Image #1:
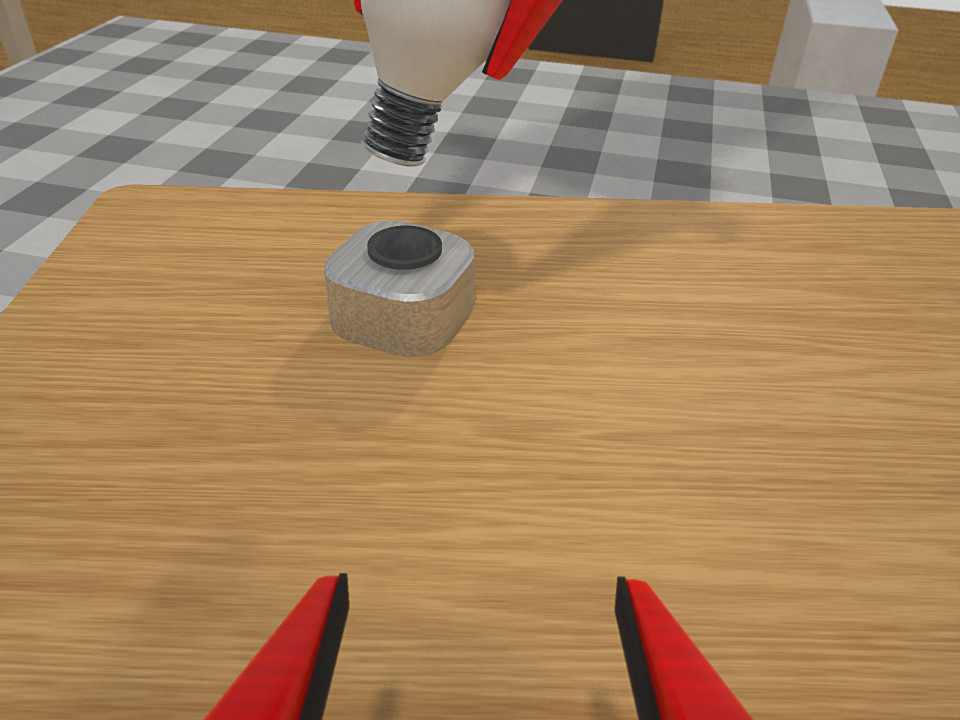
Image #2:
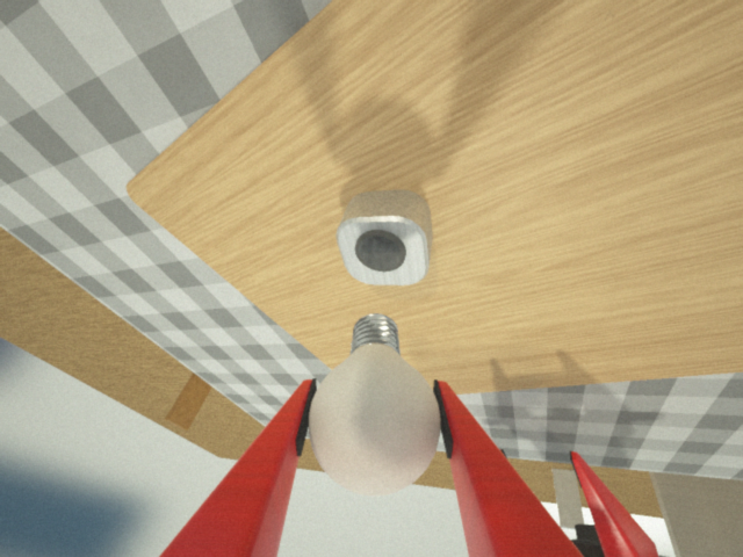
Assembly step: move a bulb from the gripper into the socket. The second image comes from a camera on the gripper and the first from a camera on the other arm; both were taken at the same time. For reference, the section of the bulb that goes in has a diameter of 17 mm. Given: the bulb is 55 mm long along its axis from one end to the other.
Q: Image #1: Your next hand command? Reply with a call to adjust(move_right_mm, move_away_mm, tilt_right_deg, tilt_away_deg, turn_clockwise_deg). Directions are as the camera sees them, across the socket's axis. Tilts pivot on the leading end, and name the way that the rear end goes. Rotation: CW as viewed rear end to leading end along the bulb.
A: adjust(2.1, 9.8, -18, -6, 0)
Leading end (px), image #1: (392, 153)
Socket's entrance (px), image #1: (404, 243)
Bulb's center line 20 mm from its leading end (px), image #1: (415, 74)
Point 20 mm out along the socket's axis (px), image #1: (402, 179)
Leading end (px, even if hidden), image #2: (375, 330)
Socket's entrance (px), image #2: (379, 253)
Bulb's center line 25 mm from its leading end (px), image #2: (374, 382)
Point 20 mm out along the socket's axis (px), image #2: (370, 288)
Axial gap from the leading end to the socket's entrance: 32.1 mm
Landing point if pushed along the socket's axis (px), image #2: (389, 270)
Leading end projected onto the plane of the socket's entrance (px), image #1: (397, 262)
